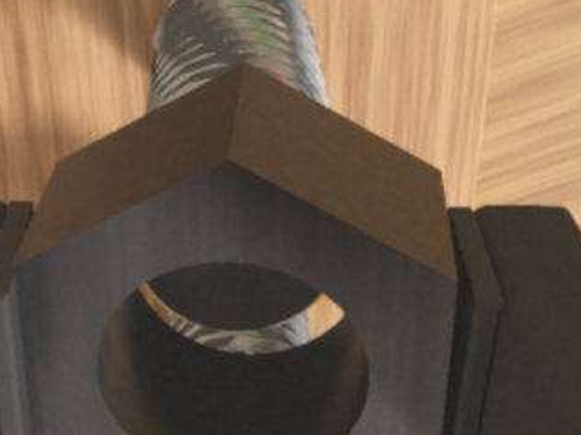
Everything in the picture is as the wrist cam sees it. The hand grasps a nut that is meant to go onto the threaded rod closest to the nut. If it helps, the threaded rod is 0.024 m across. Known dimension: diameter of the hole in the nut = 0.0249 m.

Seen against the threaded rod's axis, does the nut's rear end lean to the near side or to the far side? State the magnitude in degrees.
near side, 1°
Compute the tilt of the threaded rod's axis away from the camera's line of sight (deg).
32°
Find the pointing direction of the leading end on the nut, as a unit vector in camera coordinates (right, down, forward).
[0.10, -0.54, 0.83]
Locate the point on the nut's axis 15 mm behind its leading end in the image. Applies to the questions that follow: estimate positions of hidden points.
(236, 342)
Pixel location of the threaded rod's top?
(237, 248)
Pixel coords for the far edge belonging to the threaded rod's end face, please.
(239, 330)
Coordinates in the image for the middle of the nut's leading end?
(247, 258)
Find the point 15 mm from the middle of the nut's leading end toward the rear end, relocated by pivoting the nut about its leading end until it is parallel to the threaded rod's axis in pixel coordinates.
(249, 344)
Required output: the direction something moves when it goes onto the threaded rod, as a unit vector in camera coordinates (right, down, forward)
[0.02, -0.56, 0.83]
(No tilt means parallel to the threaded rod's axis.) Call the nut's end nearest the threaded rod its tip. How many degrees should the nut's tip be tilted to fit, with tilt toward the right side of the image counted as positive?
-5°
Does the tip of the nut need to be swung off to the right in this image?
No.
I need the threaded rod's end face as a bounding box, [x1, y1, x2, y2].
[136, 159, 339, 330]
